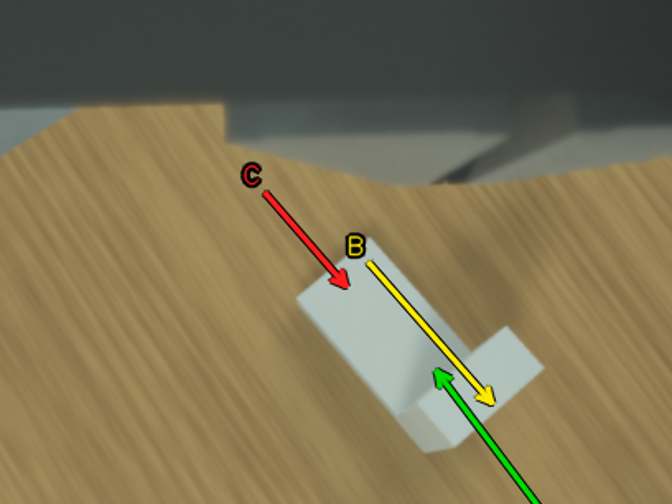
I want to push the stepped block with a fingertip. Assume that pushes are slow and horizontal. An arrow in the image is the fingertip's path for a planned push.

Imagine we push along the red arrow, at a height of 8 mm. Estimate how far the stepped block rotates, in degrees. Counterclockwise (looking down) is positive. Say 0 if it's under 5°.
0
